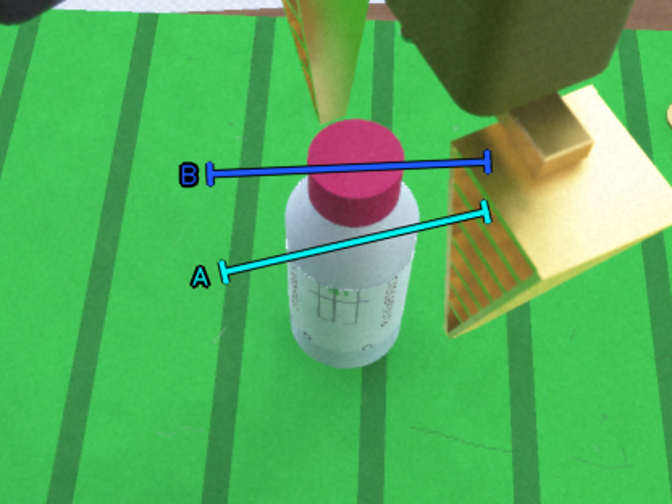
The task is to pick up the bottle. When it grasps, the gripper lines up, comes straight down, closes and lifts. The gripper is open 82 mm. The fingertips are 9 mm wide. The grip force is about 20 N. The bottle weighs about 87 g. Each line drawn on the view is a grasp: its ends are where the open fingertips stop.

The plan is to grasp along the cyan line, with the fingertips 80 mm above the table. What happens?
It slips out of the fingers as they lift.
